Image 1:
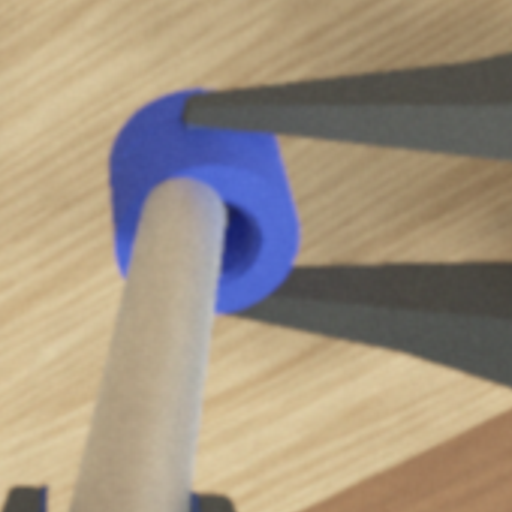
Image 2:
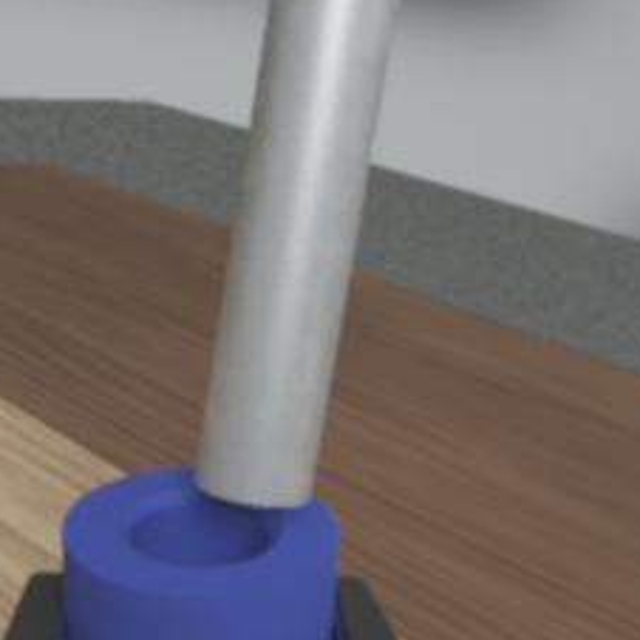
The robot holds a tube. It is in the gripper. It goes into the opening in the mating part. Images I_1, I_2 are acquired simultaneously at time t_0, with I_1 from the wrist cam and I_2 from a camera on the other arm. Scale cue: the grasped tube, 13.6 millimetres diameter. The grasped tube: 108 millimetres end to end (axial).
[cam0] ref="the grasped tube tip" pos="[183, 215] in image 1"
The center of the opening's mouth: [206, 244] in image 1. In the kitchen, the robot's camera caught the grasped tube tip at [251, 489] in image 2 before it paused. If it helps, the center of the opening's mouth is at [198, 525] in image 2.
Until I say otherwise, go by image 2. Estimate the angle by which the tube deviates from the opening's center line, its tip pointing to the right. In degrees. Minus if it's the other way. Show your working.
Tip at [251, 489]
50 mm back along its center line: [326, 43]
If it were straight, that would be at [268, 41]
The difference has a component of 62.9 px to the right
At about 9.75 px/mm, that's 62.9 / 9.75 = 6.5 mm
Its tail end leans asin(6.5 / 50) = 7° that way, so its tip points to the left
Answer: -7
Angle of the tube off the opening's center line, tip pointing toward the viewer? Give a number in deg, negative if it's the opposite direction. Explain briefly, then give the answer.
If it were straight, the tube would be seen about 64° from end-on
It's seen about 76° from end-on
Its tail end leans 76 - 64 = 12° away from the viewer, so its tip points toward the viewer
Answer: 12
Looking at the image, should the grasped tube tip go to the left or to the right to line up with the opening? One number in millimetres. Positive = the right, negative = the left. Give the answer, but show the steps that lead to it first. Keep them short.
Tip at [251, 489], opening at [198, 525]
Gap along the axis ≈ 1.8 mm
Pushed straight in, it lands at [251, 503]
Its miss has a component of 52.1 px to the right
Scale that way ≈ 8.63 px/mm
Offset = 52.1 / 8.63 = 6.0 mm
Answer: -6.0
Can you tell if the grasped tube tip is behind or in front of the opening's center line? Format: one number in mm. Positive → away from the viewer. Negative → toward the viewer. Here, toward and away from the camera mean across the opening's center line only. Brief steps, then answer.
Image 2: tip at [251, 489], opening at [198, 525]
Image 1: tip at [183, 215], opening at [206, 244]
Let g be the gap along the axis, d the offset away from image 2's camera, and s the offset to the right in image 2
s ≈ 6.0 mm
In image 2 it looks 4.3 mm out along the axis: 0.88 g + 0.47 d - 0.01 s = 4.3
In image 1 it looks -3.0 mm across the axis (right is positive): -0.91 d + 0.42 s = -3.0
Solving: g = 1.7 mm, d = 6.1 mm
Answer: 6.1
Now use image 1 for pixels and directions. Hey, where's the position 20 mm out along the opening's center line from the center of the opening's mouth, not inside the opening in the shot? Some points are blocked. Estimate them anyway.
[219, 318]
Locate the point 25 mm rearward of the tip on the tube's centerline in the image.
[170, 285]
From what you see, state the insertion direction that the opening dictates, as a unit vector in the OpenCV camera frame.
[0.00, -0.66, 0.75]
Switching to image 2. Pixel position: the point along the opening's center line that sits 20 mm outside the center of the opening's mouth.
[201, 361]
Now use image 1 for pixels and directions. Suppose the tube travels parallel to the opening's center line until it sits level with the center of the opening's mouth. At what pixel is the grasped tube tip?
[182, 209]
